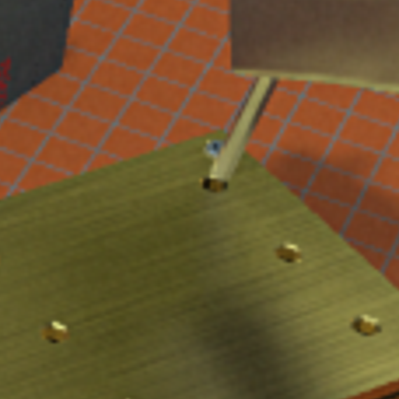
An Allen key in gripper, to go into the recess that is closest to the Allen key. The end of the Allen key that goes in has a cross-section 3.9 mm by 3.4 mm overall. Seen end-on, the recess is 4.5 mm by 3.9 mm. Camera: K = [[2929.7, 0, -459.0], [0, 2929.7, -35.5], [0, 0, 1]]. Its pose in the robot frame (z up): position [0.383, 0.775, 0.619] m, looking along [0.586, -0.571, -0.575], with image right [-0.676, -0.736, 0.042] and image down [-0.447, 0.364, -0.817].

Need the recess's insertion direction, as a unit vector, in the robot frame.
[0.00, 0.00, -1.00]
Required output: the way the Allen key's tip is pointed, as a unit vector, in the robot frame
[0.14, 0.13, -0.98]
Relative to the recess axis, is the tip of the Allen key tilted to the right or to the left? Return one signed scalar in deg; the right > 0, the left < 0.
-11
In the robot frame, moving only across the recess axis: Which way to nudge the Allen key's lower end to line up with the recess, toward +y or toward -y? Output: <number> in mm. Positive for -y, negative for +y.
-0.7
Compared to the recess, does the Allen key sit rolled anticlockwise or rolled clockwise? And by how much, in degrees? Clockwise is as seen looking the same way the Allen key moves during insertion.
Unclear from this view: probably between 39 degrees clockwise and 24 degrees anticlockwise. I'd look again from closer, or from another side.
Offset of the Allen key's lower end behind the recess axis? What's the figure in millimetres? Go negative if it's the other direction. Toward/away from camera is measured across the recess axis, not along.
+0.5
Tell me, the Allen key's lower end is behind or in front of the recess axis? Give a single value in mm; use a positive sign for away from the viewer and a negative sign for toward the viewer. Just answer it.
+0.5
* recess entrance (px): (214, 183)
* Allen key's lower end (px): (220, 175)
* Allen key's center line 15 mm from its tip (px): (250, 113)
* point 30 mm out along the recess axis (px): (243, 52)
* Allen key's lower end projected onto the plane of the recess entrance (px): (218, 182)
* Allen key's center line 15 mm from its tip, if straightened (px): (234, 110)
